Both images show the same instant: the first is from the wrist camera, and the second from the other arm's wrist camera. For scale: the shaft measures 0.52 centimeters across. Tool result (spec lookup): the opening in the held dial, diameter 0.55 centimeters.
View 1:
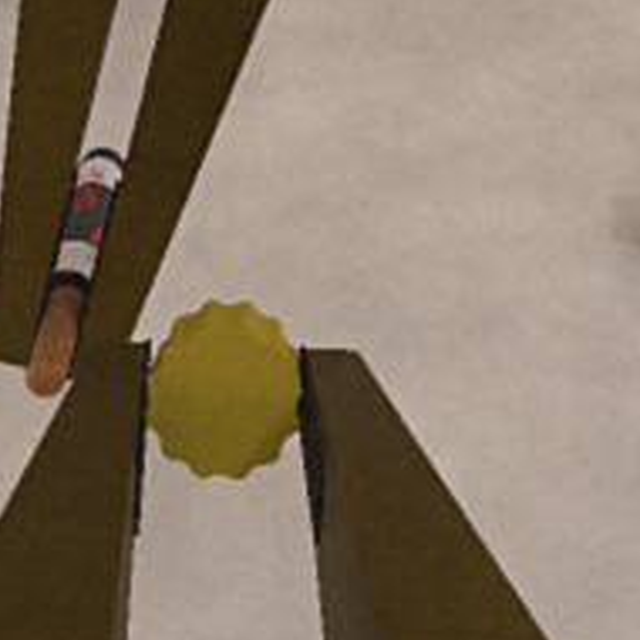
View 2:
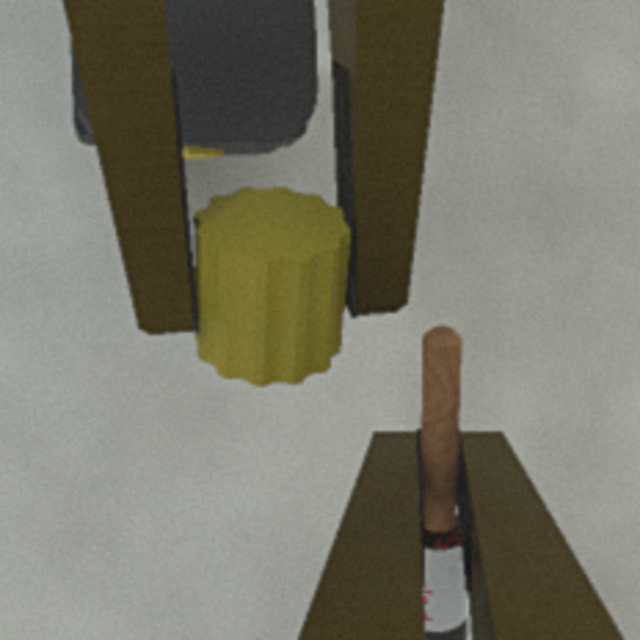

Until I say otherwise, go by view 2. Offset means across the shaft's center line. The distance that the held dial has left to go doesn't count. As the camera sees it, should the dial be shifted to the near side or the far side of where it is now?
the far side

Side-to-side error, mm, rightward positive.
-22.0 mm

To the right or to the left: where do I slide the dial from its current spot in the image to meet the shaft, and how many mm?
To the right, 22.0 mm

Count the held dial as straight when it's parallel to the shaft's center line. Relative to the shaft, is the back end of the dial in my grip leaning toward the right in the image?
Yes

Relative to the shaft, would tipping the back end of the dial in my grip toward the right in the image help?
No

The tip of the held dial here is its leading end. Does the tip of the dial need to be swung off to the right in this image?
Yes.

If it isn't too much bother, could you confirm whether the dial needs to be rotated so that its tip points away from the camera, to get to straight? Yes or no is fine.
No
